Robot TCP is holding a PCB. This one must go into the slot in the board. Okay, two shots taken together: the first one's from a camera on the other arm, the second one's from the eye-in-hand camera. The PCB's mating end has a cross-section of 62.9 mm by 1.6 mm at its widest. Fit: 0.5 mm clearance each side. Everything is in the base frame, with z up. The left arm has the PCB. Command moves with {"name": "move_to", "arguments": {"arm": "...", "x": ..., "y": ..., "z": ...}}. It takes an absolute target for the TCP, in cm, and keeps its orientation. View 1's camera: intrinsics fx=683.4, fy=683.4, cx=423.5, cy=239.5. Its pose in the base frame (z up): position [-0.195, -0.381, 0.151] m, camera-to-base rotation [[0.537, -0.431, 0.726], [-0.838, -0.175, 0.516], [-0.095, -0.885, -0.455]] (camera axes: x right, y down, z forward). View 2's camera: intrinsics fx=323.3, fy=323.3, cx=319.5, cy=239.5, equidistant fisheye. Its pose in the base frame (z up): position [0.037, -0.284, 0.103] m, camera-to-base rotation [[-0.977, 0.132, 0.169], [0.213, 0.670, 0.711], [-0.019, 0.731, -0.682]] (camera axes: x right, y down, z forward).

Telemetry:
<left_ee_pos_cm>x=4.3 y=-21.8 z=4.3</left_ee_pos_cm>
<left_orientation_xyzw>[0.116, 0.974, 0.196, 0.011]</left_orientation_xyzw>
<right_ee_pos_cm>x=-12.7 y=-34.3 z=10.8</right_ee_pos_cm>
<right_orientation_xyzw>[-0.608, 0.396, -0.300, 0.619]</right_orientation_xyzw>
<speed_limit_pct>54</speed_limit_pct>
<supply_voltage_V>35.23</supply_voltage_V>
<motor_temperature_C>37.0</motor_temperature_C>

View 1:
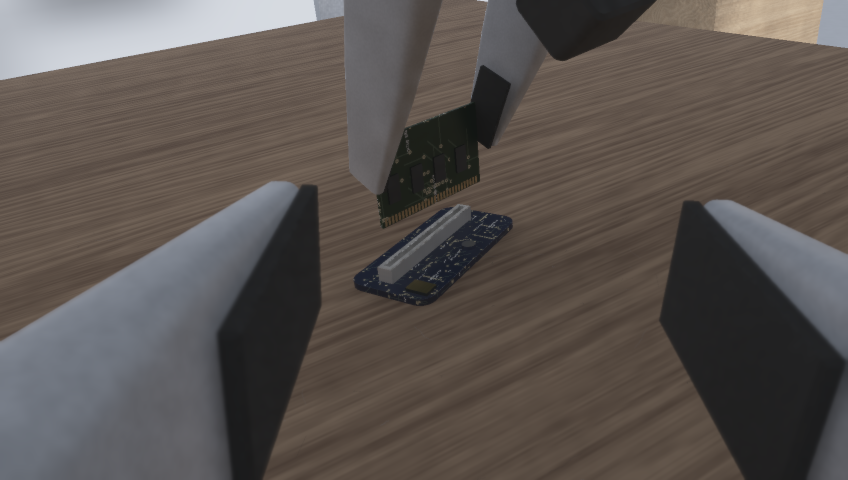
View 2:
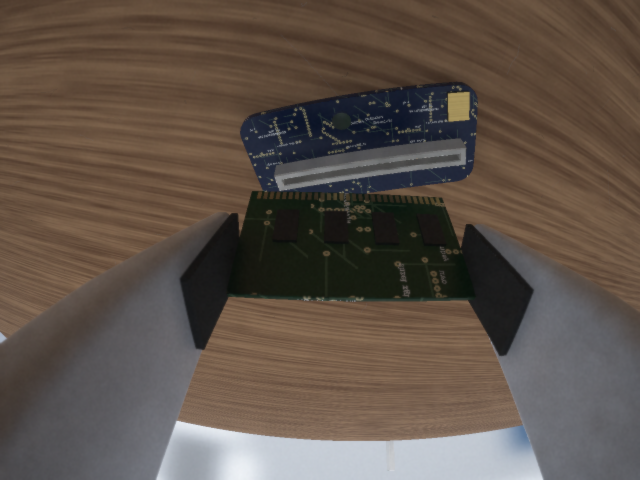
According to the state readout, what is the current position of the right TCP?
x=-12.7 y=-34.3 z=10.8
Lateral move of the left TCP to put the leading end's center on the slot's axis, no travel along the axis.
{"name": "move_to", "arguments": {"arm": "left", "x": 3.4, "y": -21.9, "z": 4.3}}
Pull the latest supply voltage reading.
35.23 V
